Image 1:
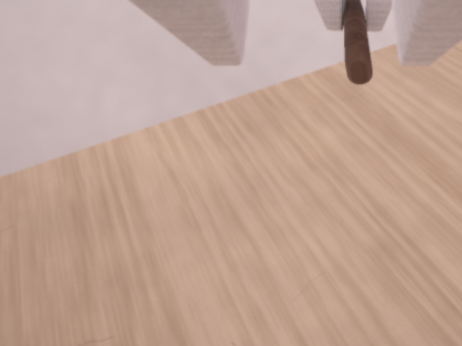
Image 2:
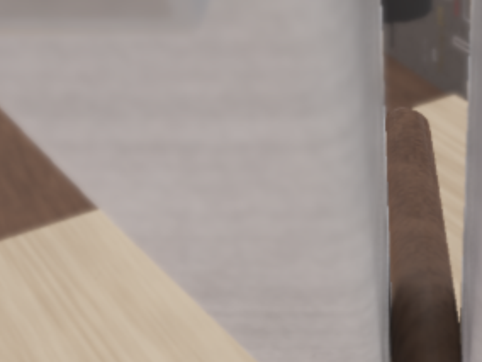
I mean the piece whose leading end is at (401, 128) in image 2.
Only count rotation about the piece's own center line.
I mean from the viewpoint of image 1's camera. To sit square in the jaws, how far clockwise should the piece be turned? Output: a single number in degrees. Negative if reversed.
9.0

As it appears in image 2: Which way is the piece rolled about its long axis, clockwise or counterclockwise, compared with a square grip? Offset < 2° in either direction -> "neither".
clockwise

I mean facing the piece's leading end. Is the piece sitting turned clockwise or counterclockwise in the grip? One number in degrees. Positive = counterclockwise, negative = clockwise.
9.0
